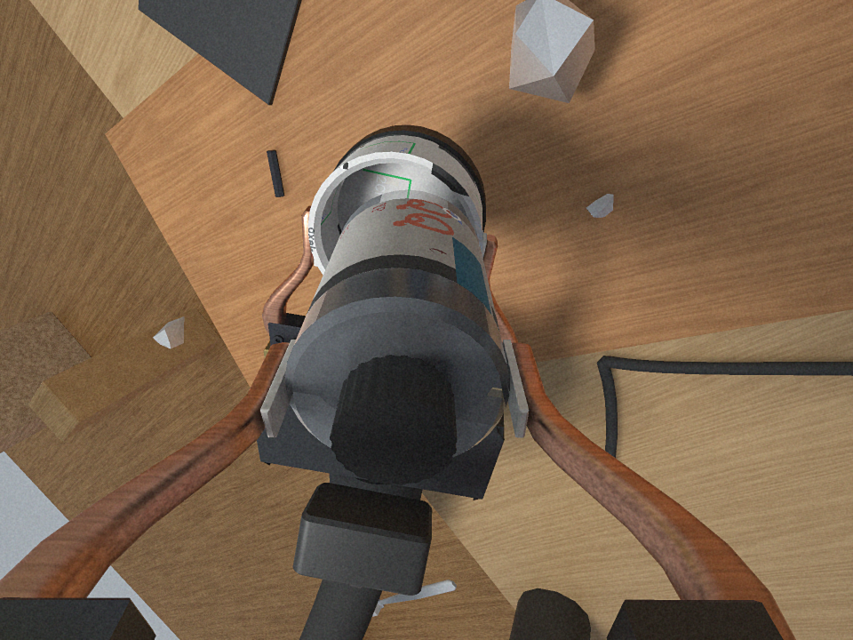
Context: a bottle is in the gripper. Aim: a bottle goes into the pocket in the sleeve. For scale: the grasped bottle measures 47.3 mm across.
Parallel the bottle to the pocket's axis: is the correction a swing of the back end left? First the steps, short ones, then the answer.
Leading end at [409, 258]
50 mm back along its center line: [401, 347]
If it were straight, that would be at [382, 346]
The difference has a component of 18.2 px right
At about 4.14 px/mm, that's 18.2 / 4.14 = 4.4 mm
Its back end leans asin(4.4 / 50) = 5° that way, so its leading end points left
Answer: yes
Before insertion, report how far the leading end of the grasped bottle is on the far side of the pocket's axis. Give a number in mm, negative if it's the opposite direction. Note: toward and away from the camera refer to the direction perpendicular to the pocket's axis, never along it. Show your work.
Leading end at [409, 258], pocket at [394, 243]
Gap along the axis ≈ 12.1 mm
Pushed straight in, it lands at [413, 243]
Its miss has a component of 6.3 px towards the camera
Scale that way ≈ 2.56 px/mm
Offset = 6.3 / 2.56 = 2.5 mm
Answer: -2.5
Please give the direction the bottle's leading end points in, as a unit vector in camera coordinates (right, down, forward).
[0.01, -0.55, 0.84]
